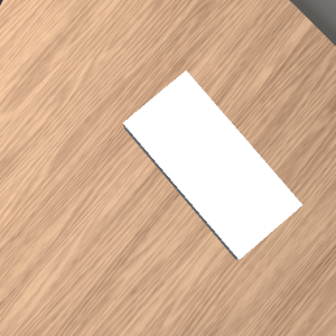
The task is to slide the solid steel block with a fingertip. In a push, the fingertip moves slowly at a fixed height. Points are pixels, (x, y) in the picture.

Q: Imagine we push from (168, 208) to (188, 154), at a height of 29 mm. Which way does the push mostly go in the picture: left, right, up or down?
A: up

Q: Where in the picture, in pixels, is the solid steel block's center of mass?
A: (211, 166)

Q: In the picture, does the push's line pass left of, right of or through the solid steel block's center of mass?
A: Left of it

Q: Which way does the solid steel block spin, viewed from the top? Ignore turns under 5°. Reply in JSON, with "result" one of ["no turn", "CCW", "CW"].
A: {"result": "CW"}
